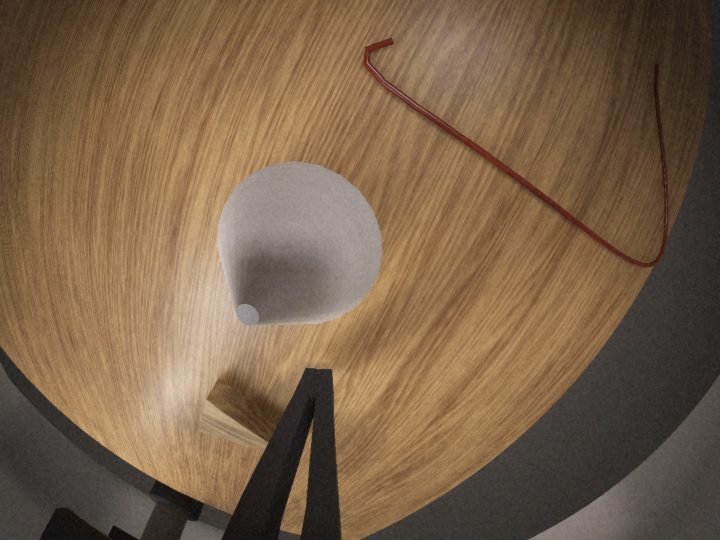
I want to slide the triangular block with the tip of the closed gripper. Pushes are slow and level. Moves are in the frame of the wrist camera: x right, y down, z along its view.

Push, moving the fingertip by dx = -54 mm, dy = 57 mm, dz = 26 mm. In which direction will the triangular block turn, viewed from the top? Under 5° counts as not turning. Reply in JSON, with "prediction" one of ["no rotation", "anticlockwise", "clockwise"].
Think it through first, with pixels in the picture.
The push goes from (320, 380) to (250, 436).
In the picture, it goes mostly left.
The center of mass is at (236, 420).
The push's line passes below the center of mass.
Pushing left, below the center of mass, turns it clockwise.
Answer: {"prediction": "clockwise"}

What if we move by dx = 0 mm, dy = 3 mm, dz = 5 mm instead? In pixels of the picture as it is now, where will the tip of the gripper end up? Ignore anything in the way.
(321, 381)

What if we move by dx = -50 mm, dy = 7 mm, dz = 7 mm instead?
(237, 381)

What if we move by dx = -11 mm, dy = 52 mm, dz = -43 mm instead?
(289, 511)
